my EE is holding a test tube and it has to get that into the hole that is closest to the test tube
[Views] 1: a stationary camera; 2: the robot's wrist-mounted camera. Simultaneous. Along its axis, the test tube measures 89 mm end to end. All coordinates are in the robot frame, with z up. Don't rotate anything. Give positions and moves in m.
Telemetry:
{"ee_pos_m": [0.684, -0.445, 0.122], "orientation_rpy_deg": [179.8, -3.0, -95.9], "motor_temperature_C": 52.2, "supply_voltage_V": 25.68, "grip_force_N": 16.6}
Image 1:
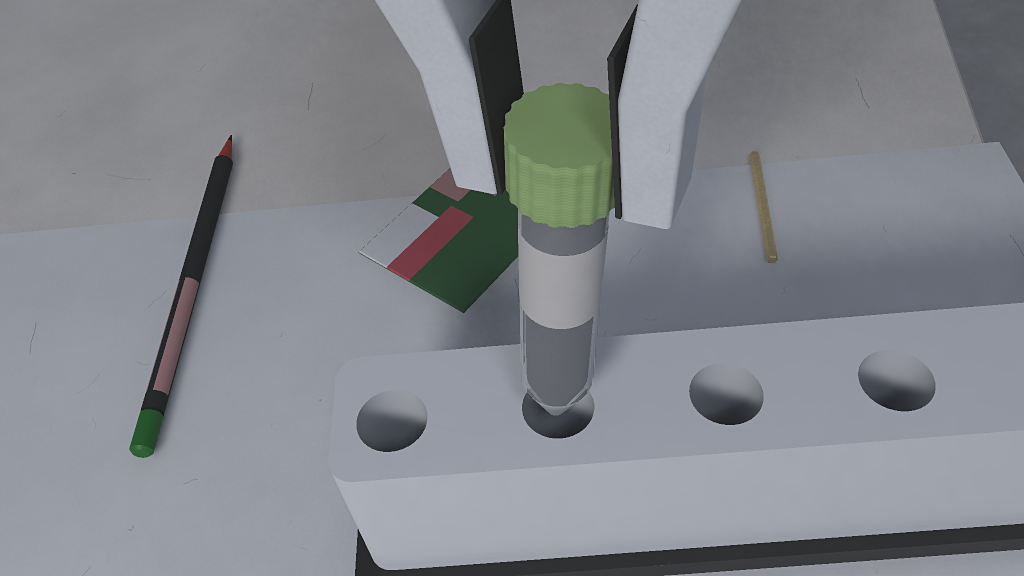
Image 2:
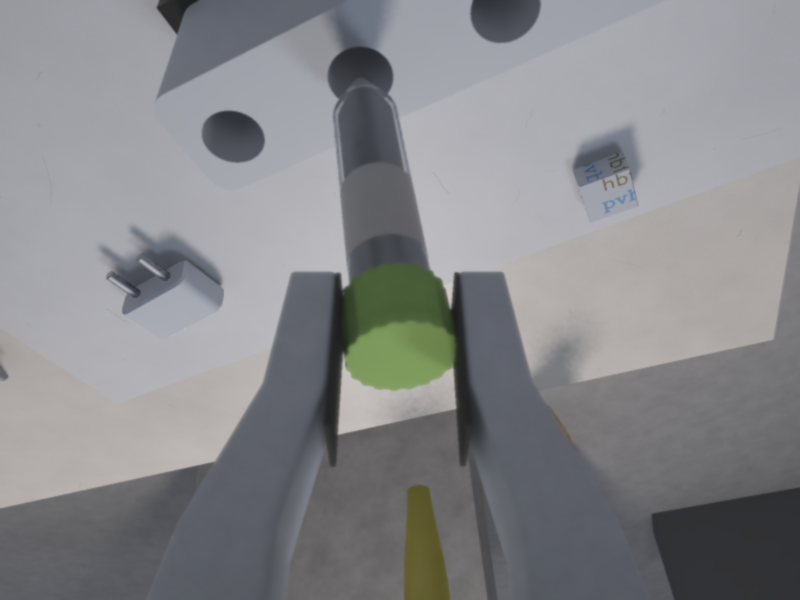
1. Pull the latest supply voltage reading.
25.68 V

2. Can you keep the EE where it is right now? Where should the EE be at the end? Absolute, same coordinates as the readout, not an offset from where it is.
[0.684, -0.445, 0.122]

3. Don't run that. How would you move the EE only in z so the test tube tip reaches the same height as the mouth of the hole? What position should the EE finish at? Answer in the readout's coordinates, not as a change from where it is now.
[0.684, -0.445, 0.121]
